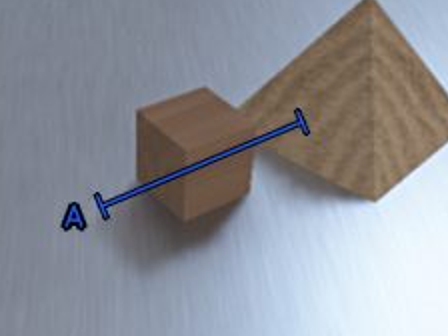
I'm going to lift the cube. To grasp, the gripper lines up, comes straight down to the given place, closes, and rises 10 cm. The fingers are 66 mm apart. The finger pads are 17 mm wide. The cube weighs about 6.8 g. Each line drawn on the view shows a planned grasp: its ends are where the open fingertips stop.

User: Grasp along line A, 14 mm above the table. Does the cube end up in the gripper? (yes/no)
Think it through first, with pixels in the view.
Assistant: Open fingertips: (101, 206) and (302, 121)
Way in: clear.
The fingers overlap it by 9 mm from their tips.
Width at the pads: 22 mm
Once gripped, the pads press on it head-on.
Weight: about 6.8 g
Center of mass: (194, 152), 7 mm horizontally from the middle of where it's gripped
The pads can hold that.
Answer: yes
